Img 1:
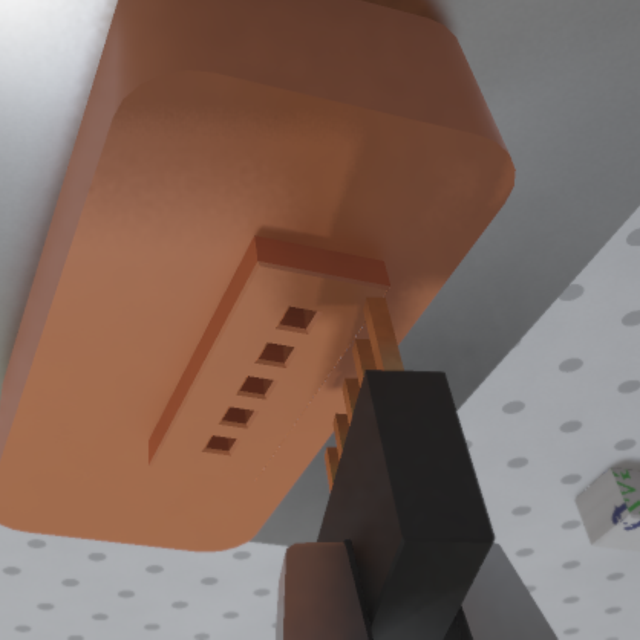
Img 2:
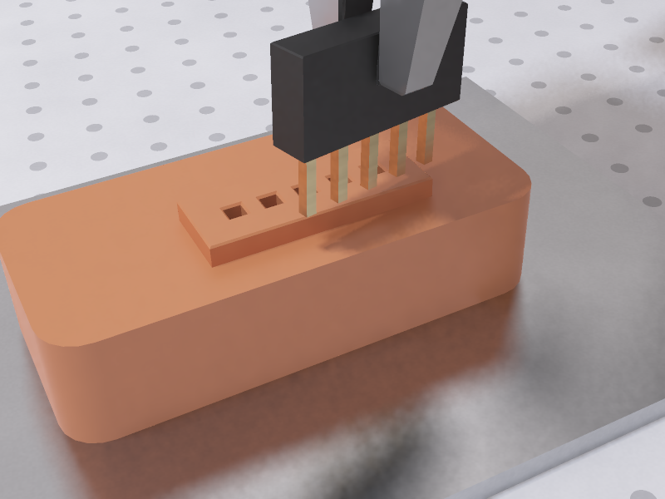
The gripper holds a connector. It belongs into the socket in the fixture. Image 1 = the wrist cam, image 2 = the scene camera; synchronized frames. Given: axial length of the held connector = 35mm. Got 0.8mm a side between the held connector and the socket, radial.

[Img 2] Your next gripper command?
Swing the connector's rear end 2.9 deg nearer to the camera, pivoting on its leading end. Twist it 13.8 deg clockwise, as seen from its rear end. Move the connector 13 mm to the left and 5 mm further from the camera. Then guide it straight in.
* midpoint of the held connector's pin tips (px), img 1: (352, 383)
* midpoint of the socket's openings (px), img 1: (257, 387)
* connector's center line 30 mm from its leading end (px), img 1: (395, 597)
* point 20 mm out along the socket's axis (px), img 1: (271, 518)
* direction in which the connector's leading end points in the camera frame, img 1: [-0.01, -0.63, 0.78]
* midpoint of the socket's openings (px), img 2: (306, 188)
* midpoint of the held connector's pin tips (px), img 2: (368, 185)
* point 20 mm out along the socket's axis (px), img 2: (301, 103)
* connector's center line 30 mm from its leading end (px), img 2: (373, 45)
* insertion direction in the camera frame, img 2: [0.03, 0.80, 0.60]
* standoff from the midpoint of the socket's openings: 4 mm
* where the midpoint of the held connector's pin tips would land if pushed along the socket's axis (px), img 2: (368, 200)
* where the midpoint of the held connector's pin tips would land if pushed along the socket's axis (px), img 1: (347, 361)
